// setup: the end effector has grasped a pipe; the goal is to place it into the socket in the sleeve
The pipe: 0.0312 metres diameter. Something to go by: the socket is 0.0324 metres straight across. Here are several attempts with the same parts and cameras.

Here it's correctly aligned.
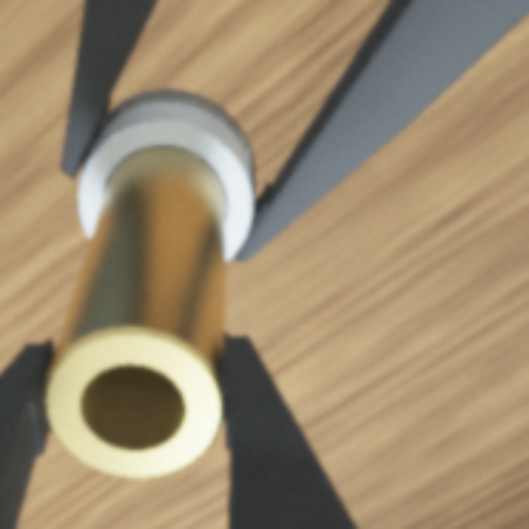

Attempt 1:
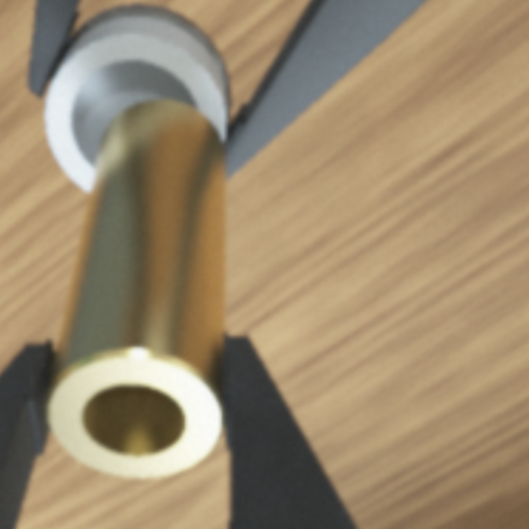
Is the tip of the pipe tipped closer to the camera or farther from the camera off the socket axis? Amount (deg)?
Closer, 7°
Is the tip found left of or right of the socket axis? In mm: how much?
Right, 8.0 mm

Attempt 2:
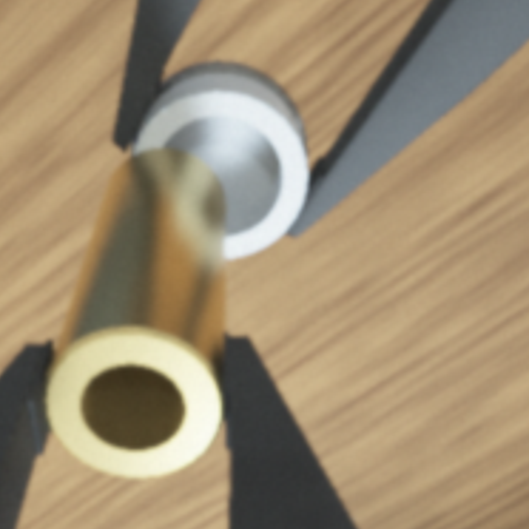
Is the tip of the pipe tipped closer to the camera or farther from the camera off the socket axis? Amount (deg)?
0°
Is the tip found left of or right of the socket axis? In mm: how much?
Left, 12.7 mm
